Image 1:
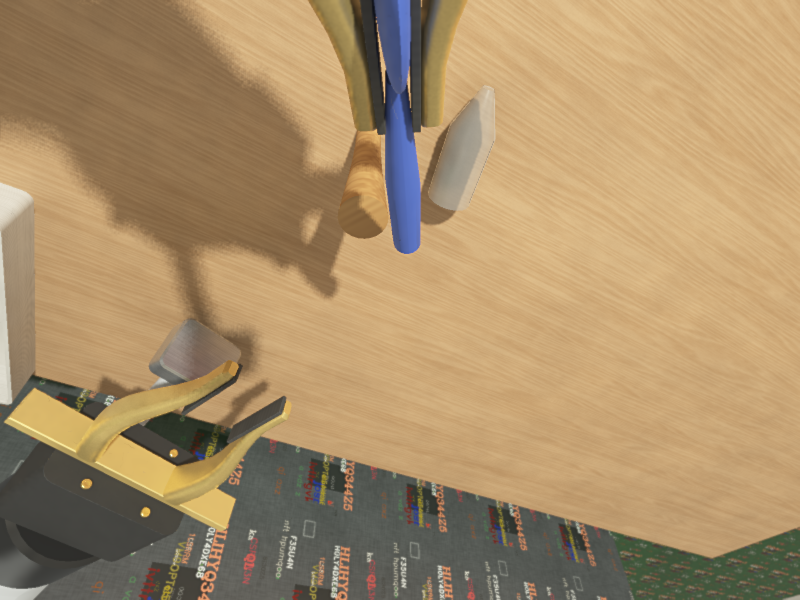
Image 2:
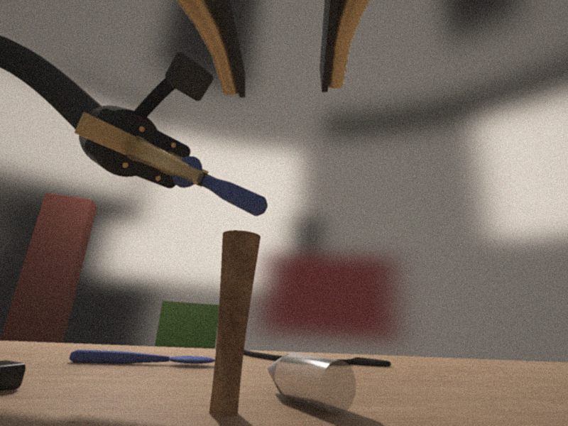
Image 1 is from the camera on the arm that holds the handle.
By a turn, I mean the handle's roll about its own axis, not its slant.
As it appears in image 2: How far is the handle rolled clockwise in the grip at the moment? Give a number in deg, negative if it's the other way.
5.4
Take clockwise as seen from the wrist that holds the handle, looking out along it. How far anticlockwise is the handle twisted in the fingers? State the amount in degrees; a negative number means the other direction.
5.4
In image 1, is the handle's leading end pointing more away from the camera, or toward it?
Away
